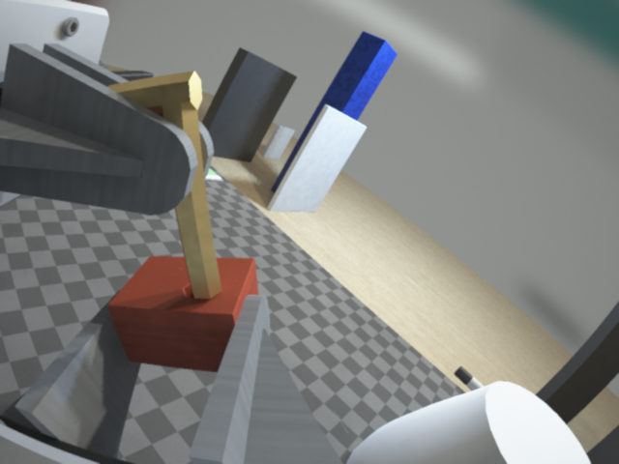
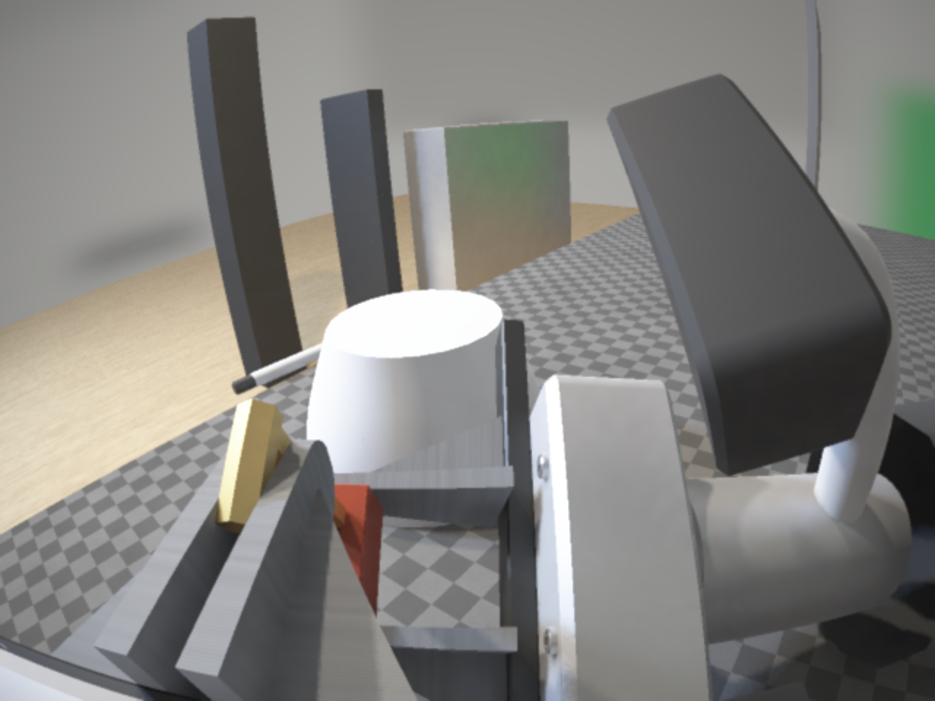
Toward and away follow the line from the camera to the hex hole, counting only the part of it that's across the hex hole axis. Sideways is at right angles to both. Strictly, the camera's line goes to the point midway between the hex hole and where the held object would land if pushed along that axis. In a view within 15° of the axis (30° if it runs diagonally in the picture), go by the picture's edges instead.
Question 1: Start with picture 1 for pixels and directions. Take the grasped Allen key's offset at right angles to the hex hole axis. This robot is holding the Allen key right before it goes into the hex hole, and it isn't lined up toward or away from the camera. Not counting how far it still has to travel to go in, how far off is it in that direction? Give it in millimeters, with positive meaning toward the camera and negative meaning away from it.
+2.2 mm

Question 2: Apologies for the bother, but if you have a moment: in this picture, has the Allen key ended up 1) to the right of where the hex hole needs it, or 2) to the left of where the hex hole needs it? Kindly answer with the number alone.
1
